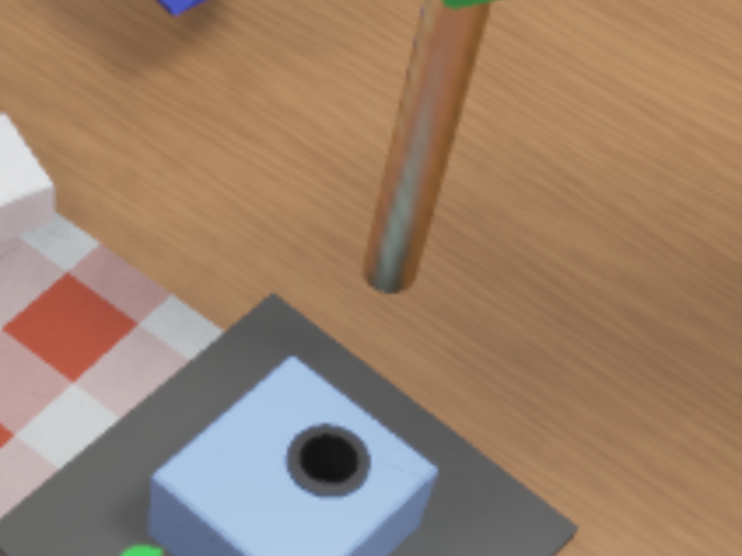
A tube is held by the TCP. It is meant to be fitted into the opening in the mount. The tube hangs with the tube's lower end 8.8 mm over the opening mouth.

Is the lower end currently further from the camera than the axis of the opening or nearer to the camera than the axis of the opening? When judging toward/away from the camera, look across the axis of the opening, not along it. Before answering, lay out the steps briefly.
Lower end at [389, 271], opening at [328, 459]
Gap along the axis ≈ 8.8 mm
Pushed straight in, it lands at [381, 302]
Its miss has a component of 165.0 px further from the camera
Scale that way ≈ 4.44 px/mm
Offset = 165.0 / 4.44 = 37.2 mm
So: Further

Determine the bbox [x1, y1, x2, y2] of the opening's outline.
[298, 434, 358, 484]

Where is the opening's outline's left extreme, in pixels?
[299, 452]

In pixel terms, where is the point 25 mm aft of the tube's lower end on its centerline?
[413, 176]

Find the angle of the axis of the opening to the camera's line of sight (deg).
34

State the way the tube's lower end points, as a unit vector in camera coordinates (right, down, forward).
[-0.05, 0.46, 0.89]

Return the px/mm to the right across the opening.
5.6

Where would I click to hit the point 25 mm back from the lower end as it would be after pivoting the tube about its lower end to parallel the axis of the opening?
[413, 176]
